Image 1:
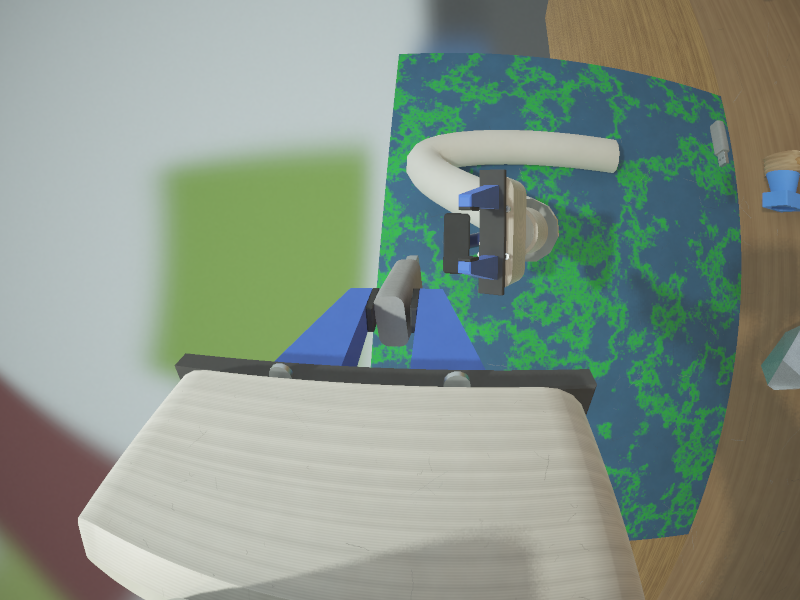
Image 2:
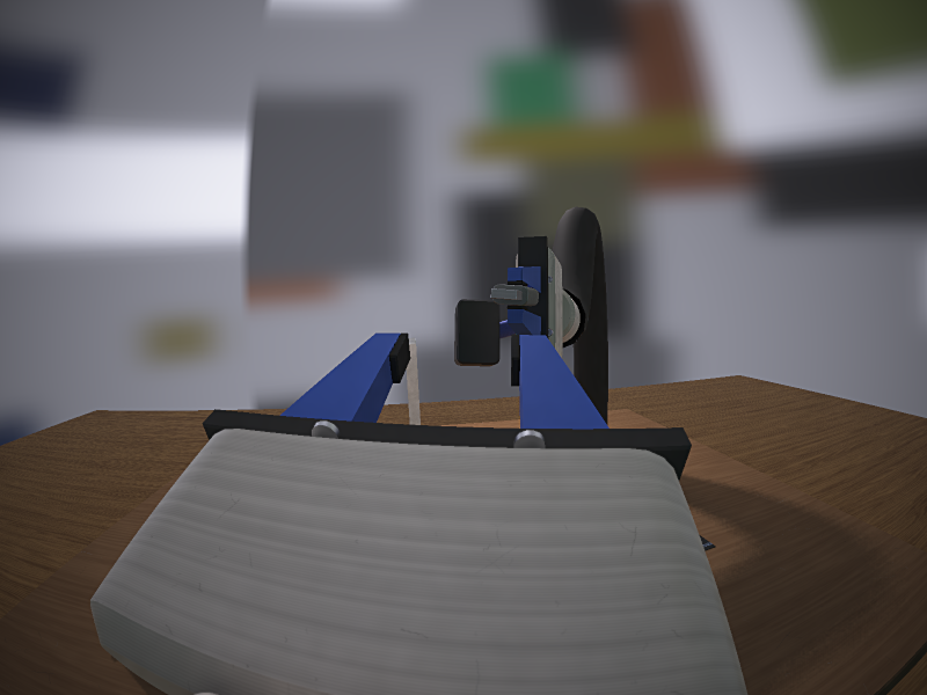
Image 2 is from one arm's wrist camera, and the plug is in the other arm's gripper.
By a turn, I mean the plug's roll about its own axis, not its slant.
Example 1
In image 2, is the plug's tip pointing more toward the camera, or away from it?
toward

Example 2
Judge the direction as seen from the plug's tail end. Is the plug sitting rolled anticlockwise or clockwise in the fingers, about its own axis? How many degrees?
anticlockwise, 6°

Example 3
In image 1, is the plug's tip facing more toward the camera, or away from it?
away

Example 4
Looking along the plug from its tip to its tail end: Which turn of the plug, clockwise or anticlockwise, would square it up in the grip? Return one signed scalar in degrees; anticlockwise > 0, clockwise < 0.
6
